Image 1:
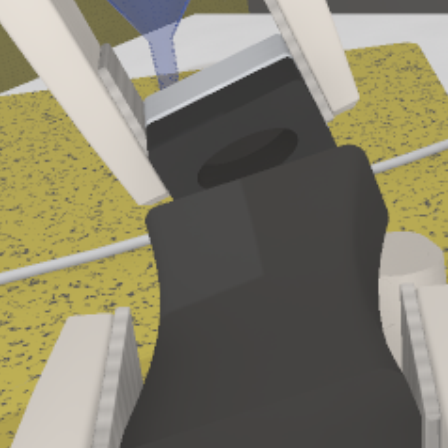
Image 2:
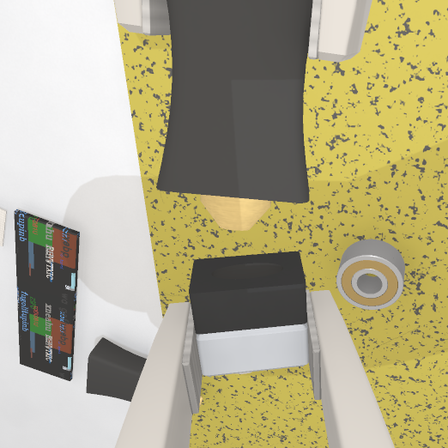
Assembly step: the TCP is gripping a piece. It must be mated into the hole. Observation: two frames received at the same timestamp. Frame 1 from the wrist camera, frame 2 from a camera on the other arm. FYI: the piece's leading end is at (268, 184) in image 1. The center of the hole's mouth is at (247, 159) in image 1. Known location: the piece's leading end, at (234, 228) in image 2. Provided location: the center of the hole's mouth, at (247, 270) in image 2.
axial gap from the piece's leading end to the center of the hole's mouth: 11 mm
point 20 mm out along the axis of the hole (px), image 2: (239, 187)
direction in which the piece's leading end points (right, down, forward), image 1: [-0.15, -0.51, 0.85]
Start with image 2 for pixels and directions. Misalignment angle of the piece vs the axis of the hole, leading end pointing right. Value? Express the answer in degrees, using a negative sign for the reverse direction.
-8
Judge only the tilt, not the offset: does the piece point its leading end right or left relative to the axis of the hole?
left
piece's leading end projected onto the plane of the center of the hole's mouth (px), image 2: (239, 271)
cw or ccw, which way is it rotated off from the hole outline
cw
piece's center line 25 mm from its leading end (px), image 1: (270, 284)
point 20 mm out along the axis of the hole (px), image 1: (263, 218)
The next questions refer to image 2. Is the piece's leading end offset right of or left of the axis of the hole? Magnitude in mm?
left, 2 mm
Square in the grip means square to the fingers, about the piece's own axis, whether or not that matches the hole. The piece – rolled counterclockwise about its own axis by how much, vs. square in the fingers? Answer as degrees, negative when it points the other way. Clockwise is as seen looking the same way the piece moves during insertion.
16
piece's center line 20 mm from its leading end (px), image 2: (238, 136)
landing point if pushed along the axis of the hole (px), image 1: (259, 154)
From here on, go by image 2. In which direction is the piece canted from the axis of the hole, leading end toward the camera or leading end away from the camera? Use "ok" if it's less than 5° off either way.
ok
